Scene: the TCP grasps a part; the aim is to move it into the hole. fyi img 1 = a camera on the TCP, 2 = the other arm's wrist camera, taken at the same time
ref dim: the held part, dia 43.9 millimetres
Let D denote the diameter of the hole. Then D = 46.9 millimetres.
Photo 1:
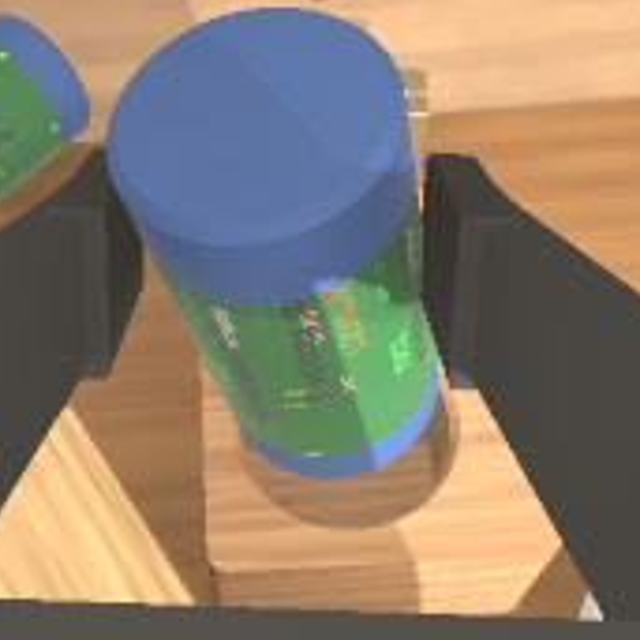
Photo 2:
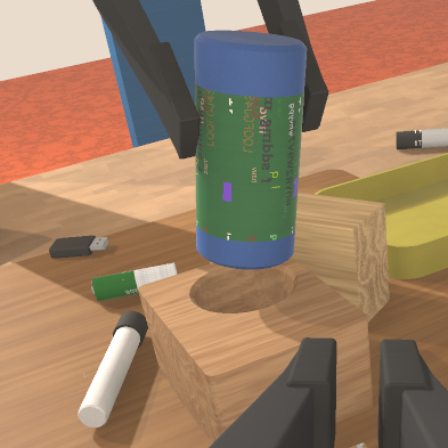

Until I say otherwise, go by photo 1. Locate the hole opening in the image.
[344, 417]
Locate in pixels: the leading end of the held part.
[333, 382]
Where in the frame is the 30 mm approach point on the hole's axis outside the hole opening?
[354, 355]
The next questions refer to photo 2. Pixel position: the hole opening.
[243, 285]
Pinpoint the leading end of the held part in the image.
[245, 252]
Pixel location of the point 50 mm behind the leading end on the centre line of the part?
[248, 139]
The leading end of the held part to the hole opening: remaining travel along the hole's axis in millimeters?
16.4 mm
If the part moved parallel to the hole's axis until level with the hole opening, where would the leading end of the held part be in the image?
[250, 284]
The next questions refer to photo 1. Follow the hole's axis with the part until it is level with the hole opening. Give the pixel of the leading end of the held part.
[329, 414]
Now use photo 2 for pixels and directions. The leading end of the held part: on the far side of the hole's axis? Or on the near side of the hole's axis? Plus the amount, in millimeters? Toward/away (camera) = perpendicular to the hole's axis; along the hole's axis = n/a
Far side, 0.2 mm
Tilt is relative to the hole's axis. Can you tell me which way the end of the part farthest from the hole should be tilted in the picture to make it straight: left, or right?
Left
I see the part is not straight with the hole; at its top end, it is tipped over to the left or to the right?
It is tipped to the right.
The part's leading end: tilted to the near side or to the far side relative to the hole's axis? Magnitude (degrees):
Near side, 3°
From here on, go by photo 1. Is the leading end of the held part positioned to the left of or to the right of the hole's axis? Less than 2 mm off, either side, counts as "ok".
Left
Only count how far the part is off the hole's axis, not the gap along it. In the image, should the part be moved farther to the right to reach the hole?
Yes
